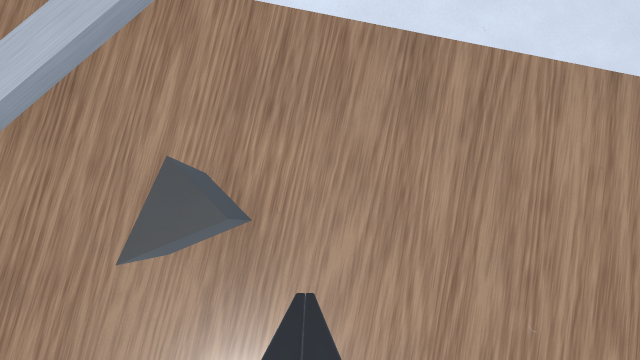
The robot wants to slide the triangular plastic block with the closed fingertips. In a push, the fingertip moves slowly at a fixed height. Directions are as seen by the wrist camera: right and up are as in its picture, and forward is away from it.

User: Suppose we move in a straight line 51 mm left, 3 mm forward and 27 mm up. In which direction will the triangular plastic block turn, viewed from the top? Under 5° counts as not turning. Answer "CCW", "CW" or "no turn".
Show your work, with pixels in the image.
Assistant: The push goes from (305, 301) to (188, 237).
In the image, it goes mostly left.
The center of mass is at (192, 214). Projected to the push's height, it's at (200, 214).
The push's line passes below the center of mass.
Pushing left, below the center of mass, turns it clockwise.
Answer: CW

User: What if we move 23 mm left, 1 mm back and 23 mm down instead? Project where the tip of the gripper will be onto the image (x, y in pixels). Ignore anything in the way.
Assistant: (251, 355)

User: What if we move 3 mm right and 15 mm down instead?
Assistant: (312, 335)

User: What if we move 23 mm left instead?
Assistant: (252, 301)
